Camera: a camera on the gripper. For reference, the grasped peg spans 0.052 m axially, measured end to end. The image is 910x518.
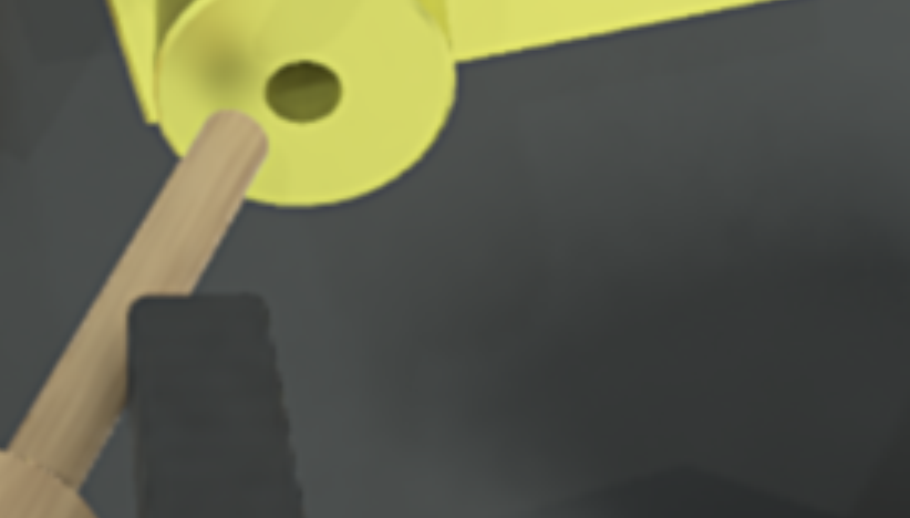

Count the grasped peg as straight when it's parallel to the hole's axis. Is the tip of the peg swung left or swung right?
It's swung right.
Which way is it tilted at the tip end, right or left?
right
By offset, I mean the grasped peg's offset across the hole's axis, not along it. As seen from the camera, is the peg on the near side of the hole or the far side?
far
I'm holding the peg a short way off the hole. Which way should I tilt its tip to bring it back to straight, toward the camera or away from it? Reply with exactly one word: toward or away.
toward
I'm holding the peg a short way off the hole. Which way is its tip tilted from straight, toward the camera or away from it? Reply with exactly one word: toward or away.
away
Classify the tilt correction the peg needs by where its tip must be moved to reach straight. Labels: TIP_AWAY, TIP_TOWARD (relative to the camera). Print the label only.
TIP_TOWARD
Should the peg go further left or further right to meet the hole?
right
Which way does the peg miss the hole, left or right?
left
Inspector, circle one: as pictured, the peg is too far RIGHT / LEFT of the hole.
Left
